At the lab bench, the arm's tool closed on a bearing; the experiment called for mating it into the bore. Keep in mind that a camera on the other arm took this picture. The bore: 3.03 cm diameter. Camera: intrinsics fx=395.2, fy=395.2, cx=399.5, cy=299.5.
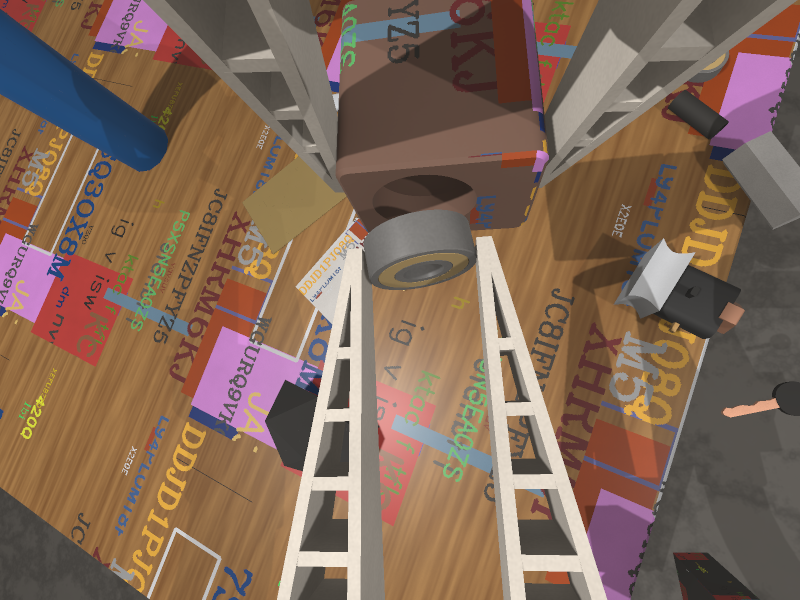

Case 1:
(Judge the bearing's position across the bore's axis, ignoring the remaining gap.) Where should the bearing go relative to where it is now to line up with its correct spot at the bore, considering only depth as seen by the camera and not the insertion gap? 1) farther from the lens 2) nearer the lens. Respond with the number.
1
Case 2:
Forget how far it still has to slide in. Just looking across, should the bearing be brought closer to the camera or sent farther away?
farther away
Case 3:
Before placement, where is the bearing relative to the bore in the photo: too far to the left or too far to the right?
It's too far to the left.
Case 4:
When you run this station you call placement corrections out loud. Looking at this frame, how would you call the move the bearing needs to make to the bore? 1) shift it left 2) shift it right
2
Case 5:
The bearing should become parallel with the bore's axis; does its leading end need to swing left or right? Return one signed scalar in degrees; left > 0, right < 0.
-11
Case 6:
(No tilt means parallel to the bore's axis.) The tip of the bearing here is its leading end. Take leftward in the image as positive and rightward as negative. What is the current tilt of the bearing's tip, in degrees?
11°
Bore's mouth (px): (424, 203)
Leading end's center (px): (416, 236)
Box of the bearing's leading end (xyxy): [363, 209, 468, 258]
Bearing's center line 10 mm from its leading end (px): (423, 269)
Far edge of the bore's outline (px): (424, 225)
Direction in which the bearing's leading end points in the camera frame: [-0.18, -0.95, 0.26]
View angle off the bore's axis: 62 deg
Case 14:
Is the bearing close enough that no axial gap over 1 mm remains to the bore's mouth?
No
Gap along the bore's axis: 11.1 mm
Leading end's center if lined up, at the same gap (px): (424, 238)
